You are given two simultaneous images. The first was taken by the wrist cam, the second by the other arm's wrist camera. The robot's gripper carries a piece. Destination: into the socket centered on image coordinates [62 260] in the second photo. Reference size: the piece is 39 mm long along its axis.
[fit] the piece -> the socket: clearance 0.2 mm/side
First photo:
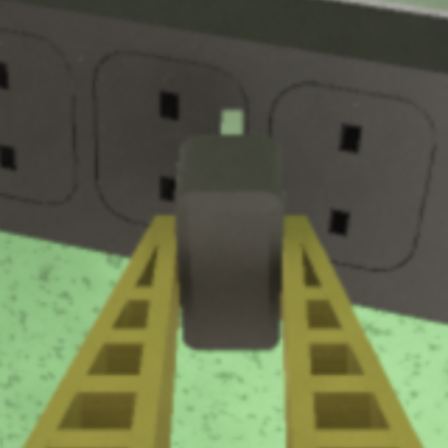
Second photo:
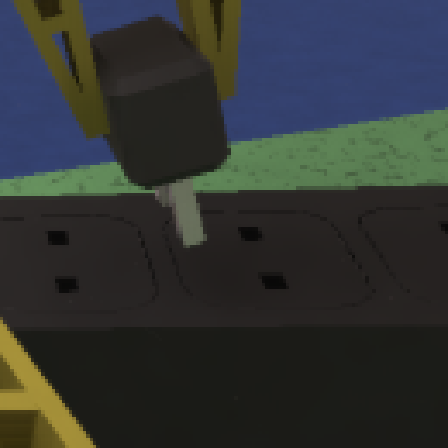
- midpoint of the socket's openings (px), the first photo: (344, 181)
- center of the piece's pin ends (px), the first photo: (233, 166)
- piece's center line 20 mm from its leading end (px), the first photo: (231, 223)
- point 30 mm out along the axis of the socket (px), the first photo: (317, 257)
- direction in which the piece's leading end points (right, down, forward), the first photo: [0.00, -0.64, 0.77]
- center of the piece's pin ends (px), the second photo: (180, 219)
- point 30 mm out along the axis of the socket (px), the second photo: (67, 133)
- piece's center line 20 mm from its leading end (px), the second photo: (159, 132)
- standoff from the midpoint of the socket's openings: 12.3 mm
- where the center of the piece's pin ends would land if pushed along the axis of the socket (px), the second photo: (175, 271)
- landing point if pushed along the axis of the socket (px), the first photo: (247, 139)

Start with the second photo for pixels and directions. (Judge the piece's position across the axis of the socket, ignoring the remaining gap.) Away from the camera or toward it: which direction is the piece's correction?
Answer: Away from the camera.

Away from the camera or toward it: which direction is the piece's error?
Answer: Toward the camera.

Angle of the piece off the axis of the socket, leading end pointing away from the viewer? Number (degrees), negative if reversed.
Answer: -1

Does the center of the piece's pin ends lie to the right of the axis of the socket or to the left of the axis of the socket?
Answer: right

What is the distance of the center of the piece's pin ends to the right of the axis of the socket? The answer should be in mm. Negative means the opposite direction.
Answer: +23.3

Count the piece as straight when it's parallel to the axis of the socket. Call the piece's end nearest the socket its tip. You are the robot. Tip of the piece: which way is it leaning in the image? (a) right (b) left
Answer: a

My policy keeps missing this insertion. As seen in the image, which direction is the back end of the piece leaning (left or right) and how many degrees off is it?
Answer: Left, 15 degrees

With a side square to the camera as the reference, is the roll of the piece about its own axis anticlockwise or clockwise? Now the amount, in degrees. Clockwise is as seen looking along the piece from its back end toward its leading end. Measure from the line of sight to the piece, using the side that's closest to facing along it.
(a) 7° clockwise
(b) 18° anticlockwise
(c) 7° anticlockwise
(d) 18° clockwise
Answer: c
